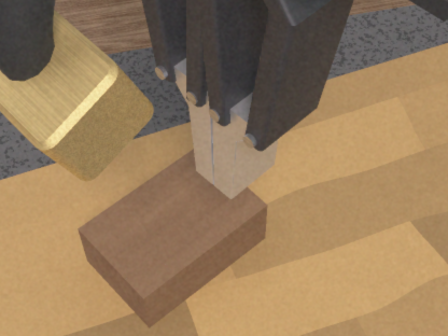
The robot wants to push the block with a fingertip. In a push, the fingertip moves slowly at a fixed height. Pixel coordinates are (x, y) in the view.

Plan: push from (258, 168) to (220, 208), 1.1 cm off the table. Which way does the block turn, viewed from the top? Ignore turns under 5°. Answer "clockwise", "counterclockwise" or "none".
none
